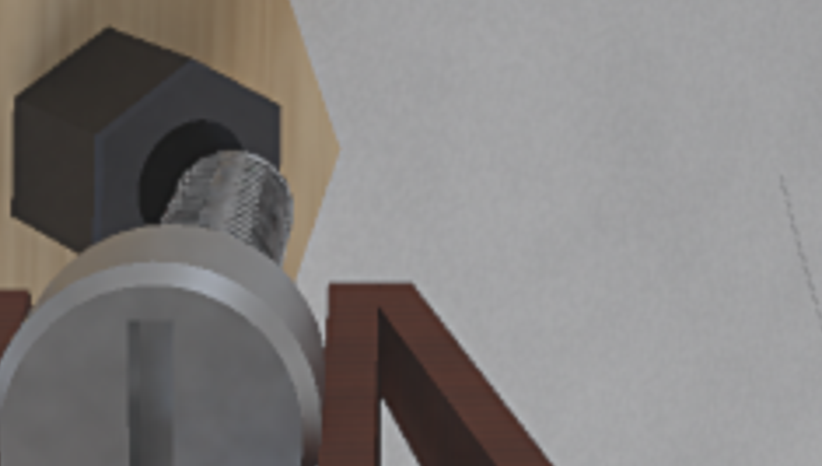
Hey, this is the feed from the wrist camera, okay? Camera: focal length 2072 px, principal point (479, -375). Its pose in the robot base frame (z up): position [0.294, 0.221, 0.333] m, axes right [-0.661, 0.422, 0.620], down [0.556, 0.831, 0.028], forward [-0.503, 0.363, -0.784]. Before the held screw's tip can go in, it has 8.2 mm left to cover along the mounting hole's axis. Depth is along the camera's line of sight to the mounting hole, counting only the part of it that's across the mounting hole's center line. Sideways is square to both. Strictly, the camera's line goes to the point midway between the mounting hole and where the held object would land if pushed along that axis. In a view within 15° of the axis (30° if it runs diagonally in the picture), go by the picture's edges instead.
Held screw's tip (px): (233, 210)
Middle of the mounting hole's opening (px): (193, 182)
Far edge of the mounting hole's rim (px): (239, 204)
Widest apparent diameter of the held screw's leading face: 121 px
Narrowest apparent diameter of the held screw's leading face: 119 px
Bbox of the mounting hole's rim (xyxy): [138, 119, 246, 246]
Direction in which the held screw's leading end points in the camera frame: [-0.03, 0.03, 1.00]
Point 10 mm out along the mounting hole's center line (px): (273, 220)
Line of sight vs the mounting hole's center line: 34°
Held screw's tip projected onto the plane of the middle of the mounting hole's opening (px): (168, 180)
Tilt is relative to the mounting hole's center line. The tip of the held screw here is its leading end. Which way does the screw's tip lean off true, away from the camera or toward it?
Away
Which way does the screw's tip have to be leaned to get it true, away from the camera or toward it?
Toward
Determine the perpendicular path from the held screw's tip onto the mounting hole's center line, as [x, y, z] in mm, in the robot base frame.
[-1.3, 1.5, 0.0]
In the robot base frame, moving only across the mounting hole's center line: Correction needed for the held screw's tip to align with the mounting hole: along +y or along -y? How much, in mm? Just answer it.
1.5 mm +y
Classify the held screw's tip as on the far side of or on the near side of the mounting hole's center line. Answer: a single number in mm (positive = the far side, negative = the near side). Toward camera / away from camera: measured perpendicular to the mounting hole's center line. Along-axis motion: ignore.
-1.9
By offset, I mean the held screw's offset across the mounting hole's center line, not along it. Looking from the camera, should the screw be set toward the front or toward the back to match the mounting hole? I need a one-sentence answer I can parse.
It should be set toward the back.
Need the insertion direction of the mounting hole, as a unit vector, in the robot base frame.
[0.00, 0.00, -1.00]
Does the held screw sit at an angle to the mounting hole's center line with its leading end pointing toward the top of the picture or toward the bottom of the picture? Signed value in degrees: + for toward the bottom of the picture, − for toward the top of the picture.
-15
